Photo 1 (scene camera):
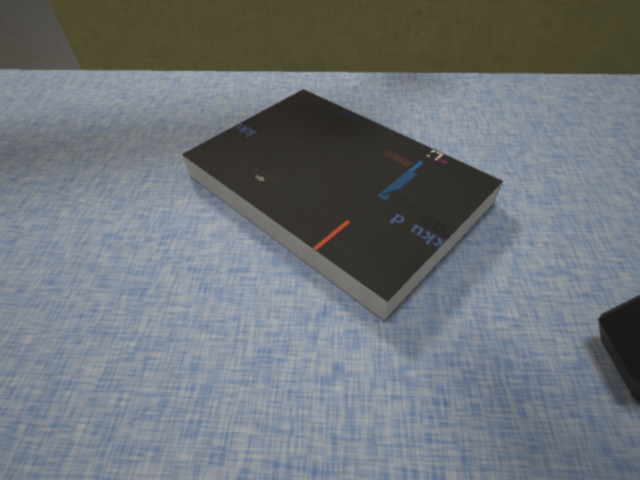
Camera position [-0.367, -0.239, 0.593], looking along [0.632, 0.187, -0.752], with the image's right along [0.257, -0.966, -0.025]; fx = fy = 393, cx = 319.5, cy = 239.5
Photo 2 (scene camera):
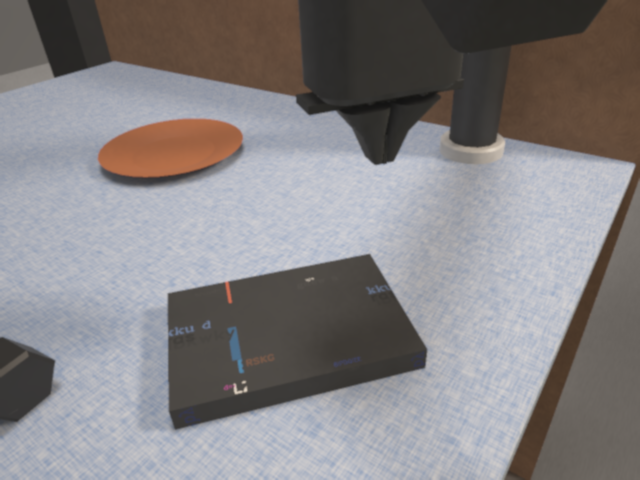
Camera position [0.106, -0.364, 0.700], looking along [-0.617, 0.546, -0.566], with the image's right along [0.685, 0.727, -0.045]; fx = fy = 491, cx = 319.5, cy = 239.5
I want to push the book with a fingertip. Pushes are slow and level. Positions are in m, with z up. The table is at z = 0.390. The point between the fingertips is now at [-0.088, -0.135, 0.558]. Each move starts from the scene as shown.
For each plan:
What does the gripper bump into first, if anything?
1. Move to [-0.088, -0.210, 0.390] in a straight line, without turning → The book
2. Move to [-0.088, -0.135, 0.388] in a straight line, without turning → The book
